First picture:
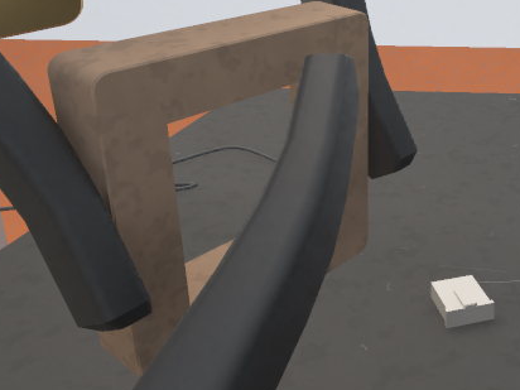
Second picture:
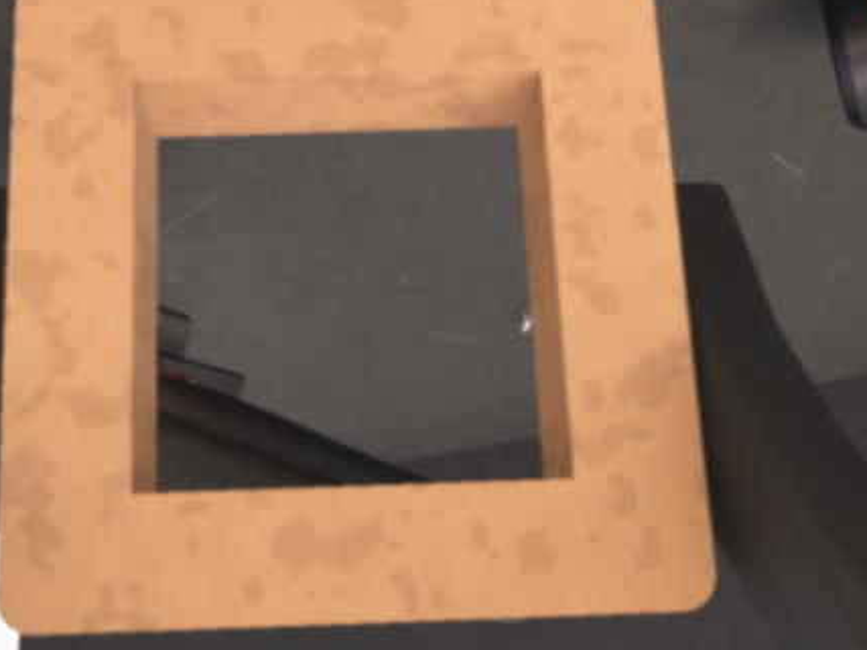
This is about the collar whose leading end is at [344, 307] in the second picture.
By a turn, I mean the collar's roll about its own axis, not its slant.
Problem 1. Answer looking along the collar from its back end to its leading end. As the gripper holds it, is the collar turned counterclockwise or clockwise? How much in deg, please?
1.8° counterclockwise
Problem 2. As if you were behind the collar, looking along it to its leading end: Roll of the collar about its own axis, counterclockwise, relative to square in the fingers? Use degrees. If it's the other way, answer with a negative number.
1.8
